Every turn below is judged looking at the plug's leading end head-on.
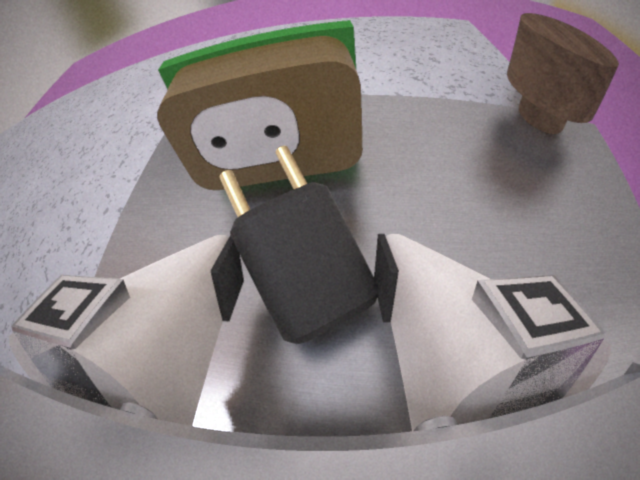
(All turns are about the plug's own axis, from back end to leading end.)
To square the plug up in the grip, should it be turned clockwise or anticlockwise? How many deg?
11° clockwise
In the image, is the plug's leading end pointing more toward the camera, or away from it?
away
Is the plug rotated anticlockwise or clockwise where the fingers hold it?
anticlockwise
